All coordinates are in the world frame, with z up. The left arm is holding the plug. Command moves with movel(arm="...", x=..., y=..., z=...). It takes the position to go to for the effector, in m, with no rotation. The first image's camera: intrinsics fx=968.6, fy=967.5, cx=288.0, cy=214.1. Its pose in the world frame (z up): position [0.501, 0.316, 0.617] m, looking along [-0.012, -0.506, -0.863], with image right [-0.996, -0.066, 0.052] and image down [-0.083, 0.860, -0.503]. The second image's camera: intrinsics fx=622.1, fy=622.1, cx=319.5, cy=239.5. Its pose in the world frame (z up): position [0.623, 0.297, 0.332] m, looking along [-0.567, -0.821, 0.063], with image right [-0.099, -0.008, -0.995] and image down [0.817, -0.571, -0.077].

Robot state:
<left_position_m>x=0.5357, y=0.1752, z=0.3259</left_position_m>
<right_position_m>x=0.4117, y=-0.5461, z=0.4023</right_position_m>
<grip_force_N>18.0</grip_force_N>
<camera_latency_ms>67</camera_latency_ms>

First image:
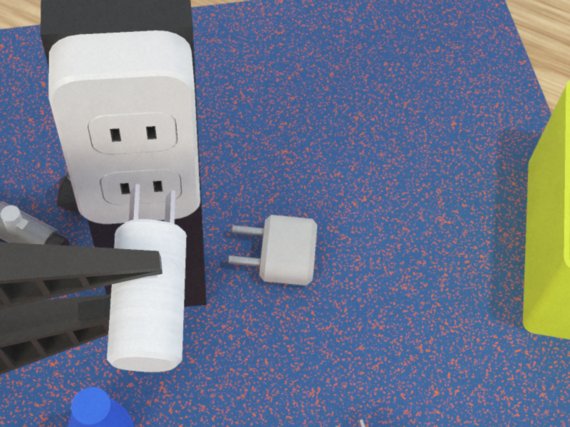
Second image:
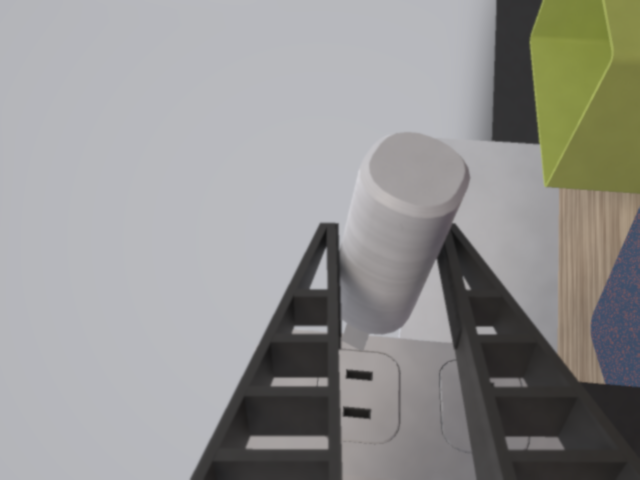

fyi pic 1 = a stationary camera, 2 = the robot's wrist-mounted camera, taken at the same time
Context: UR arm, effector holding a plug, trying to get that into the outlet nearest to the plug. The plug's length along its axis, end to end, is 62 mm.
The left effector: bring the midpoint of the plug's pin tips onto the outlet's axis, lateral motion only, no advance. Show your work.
Now at x=0.5357, y=0.1752, z=0.3259
Move by x=0.0058, y=0.0011, z=-0.0004
x: 0.5357 + 0.0058 = 0.5415
y: 0.1752 + 0.0011 = 0.1763
z: 0.3259 - 0.0004 = 0.3255
Answer: movel(arm="left", x=0.5415, y=0.1763, z=0.3255)
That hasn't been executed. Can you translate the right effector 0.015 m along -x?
movel(arm="right", x=0.3967, y=-0.5461, z=0.4023)
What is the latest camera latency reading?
67 ms
